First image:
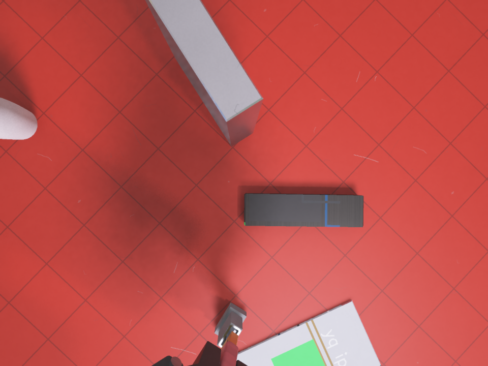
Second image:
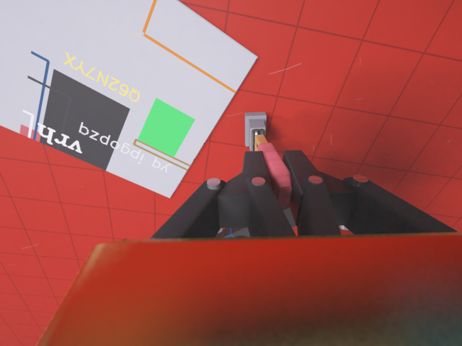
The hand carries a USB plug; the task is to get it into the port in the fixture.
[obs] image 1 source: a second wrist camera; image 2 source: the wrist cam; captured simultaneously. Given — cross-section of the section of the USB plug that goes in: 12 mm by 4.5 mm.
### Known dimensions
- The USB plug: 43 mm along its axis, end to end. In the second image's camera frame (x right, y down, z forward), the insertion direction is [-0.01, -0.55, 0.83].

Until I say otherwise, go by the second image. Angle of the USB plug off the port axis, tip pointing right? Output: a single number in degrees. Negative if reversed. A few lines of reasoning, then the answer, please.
Tip at (258, 144)
30 mm back along its center line: (274, 176)
If it were straight, that would be at (266, 177)
The difference has a component of 8.5 px right
At about 2.37 px/mm, that's 8.5 / 2.37 = 3.6 mm
Its tail end leans asin(3.6 / 30) = 7° that way, so its tip points left
Answer: -7
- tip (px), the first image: (229, 341)
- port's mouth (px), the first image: (229, 337)
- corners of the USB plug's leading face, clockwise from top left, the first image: (232, 330), (238, 335), (227, 353), (220, 348)
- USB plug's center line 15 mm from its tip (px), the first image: (225, 359)
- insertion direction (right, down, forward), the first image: [-0.02, 0.00, 1.00]
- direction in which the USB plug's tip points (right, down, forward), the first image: [0.08, 0.07, 0.99]
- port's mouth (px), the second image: (257, 141)
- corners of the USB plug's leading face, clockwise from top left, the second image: (254, 134), (263, 134), (262, 154), (254, 155)
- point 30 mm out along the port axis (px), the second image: (265, 171)
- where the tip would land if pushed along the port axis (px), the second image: (257, 141)
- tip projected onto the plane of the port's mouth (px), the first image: (229, 337)
